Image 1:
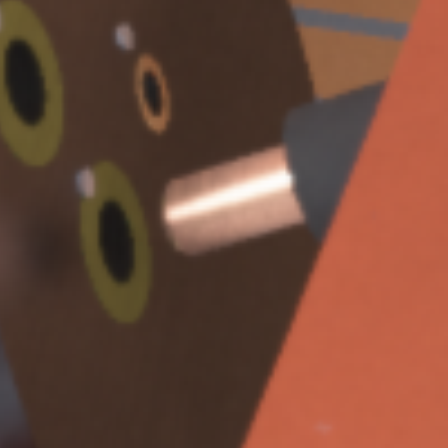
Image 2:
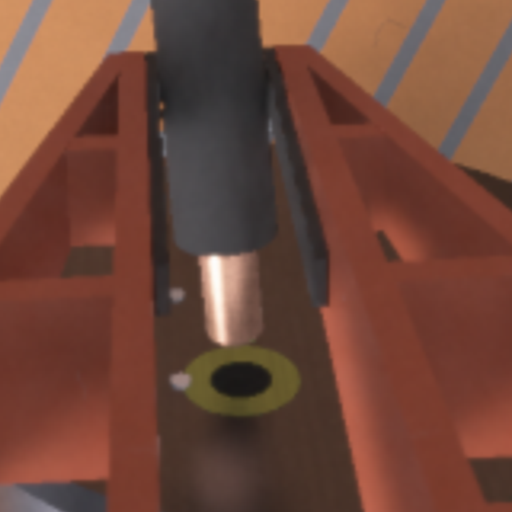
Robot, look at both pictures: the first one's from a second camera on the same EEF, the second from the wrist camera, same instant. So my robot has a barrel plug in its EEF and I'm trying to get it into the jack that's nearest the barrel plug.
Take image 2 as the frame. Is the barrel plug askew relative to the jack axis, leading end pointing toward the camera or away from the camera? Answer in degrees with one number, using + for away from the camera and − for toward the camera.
-2
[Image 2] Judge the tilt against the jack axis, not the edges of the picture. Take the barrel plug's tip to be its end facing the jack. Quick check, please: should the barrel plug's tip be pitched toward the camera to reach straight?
No
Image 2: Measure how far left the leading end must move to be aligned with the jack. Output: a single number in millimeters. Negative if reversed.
-0.4
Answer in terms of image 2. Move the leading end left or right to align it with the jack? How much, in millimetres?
0.4 mm right
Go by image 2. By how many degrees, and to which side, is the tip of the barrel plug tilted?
4° to the right
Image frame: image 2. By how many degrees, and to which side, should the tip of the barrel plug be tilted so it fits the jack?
4° to the left
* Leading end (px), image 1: [172, 220]
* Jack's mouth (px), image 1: [116, 241]
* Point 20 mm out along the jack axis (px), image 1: [375, 183]
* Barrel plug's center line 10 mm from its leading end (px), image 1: [299, 181]
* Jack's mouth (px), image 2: [241, 379]
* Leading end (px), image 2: [236, 336]
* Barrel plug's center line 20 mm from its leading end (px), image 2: [218, 145]
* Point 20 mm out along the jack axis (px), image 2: [237, 193]
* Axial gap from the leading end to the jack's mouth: 4.5 mm
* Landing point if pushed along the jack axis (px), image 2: [236, 377]
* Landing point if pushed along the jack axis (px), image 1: [114, 234]
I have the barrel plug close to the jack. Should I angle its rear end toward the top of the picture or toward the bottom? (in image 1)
Bottom
